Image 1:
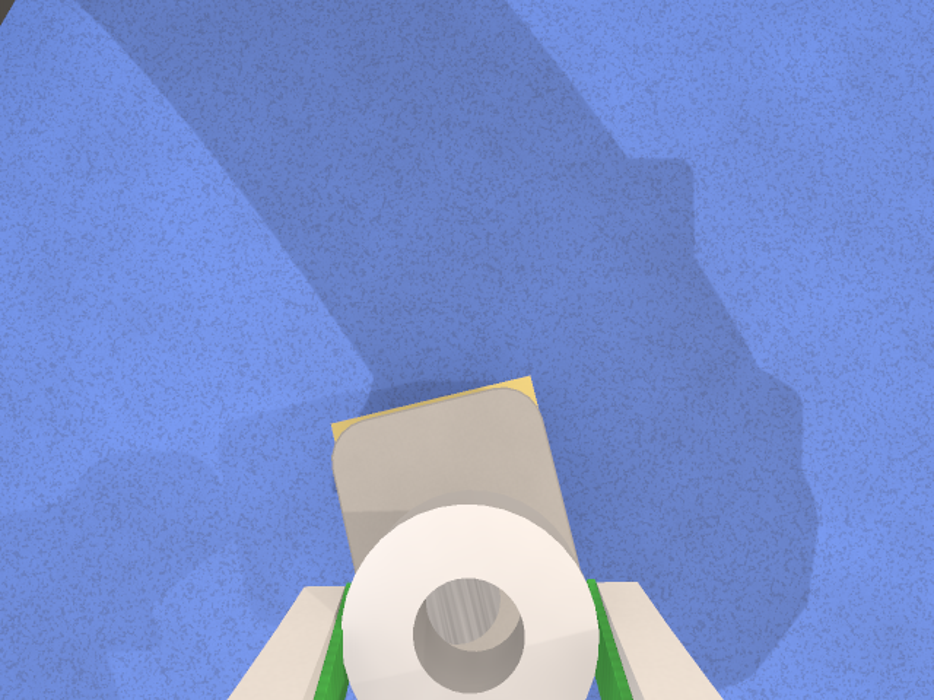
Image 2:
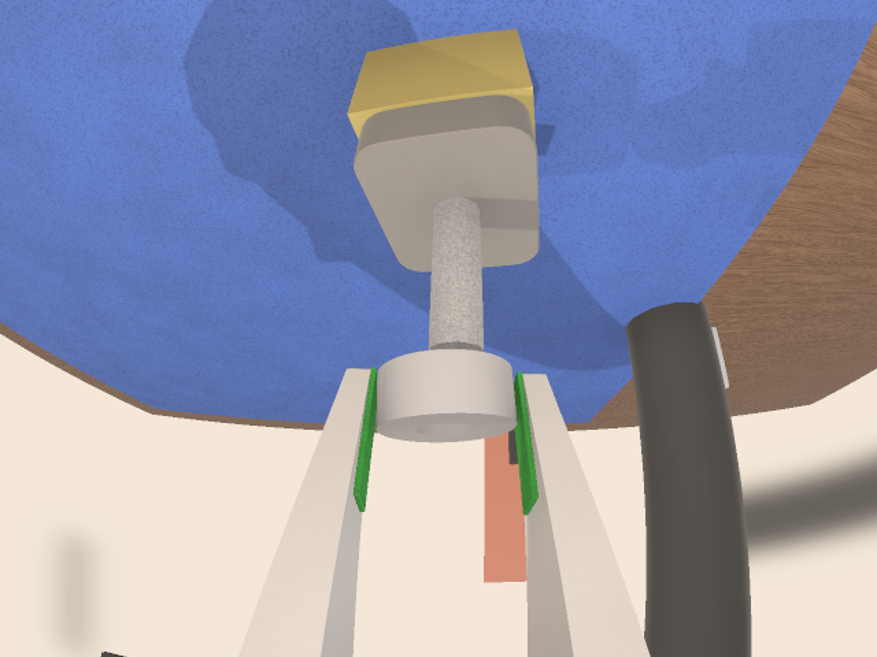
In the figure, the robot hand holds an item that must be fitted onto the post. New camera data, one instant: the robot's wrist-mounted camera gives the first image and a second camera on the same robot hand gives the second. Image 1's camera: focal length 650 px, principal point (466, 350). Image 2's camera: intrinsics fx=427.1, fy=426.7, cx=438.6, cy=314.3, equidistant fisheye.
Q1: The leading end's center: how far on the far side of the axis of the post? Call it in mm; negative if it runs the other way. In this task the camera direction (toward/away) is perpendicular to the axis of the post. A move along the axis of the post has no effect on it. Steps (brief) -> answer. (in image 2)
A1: Image 2: leading end at (444, 374), post at (456, 352)
Image 1: leading end at (473, 601), post at (456, 599)
Let g be the gap along the axis, d the offset away from image 2's camera, and s the offset to the right in image 2
s ≈ -3.0 mm
In image 2 it looks 5.9 mm out along the axis: 0.93 g + 0.38 d + 0.01 s = 5.9
In image 1 it looks 0.3 mm out along the axis: 0.28 g - 0.95 d + 0.12 s = 0.3
Solving: g = 5.9 mm, d = 1.1 mm
=> 1.1

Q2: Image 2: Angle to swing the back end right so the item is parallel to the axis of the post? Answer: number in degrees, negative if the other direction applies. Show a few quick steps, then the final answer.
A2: Leading end at (444, 374)
10 mm back along its center line: (446, 409)
If it were straight, that would be at (444, 409)
The difference has a component of 2.1 px right
At about 3.81 px/mm, that's 2.1 / 3.81 = 0.6 mm
Its back end leans asin(0.6 / 10) = 3° that way, so its leading end points left
=> -3
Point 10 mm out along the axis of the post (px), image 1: (455, 617)
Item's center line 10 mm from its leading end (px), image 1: (470, 622)
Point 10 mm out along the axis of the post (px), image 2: (455, 387)
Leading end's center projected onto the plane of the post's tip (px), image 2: (445, 354)
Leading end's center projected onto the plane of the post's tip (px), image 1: (473, 591)

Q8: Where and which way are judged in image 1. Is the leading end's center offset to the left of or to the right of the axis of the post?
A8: Right

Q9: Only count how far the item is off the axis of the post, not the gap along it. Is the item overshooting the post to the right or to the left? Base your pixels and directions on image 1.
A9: right

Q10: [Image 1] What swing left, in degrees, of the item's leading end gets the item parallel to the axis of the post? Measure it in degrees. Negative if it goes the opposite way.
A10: 3

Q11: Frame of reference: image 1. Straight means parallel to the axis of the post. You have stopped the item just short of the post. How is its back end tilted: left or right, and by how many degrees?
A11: Left, 3°
